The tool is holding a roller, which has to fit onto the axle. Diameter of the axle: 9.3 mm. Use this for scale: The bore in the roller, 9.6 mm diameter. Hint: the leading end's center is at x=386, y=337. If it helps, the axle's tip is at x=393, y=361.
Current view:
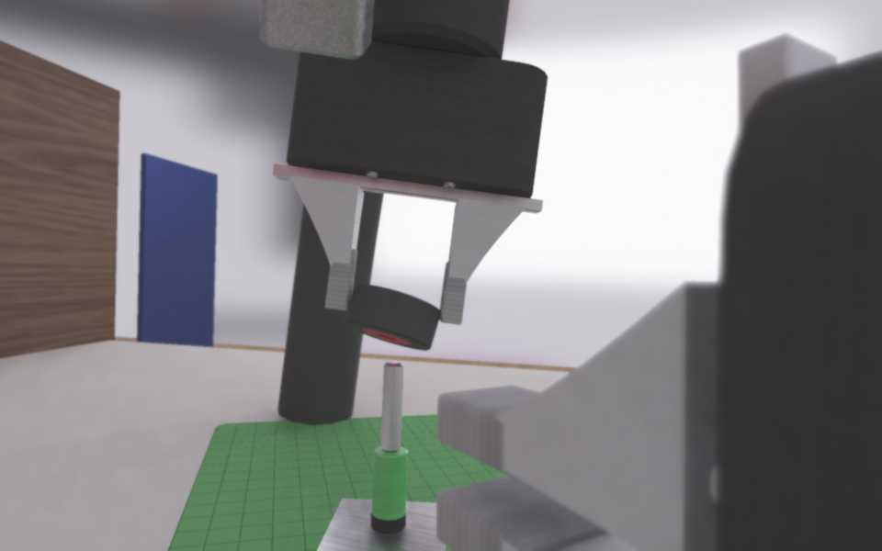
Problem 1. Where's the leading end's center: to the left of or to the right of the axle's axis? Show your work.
Leading end at x=386, y=337, axle at x=393, y=361
Gap along the axis ≈ 11.1 mm
Pushed straight on, it lands at x=385, y=361
Its miss has a component of 8.2 px to the left
Scale that way ≈ 2.19 px/mm
Offset = 8.2 / 2.19 = 3.7 mm
So: Left
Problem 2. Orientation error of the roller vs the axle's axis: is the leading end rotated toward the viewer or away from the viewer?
Toward
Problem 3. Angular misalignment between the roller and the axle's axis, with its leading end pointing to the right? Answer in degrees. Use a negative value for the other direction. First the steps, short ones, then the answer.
Leading end at x=386, y=337
10 mm back along its center line: x=393, y=316
If it were straight, that would be at x=387, y=315
The difference has a component of 5.8 px to the right
At about 2.18 px/mm, that's 5.8 / 2.18 = 2.7 mm
Its top leans asin(2.7 / 10) = 16° that way, so its leading end points to the left
So: -16
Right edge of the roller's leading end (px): x=430, y=350
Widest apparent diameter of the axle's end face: 14 px
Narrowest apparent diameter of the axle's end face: 2 px
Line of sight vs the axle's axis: 80°
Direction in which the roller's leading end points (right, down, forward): [-0.28, 0.93, -0.24]
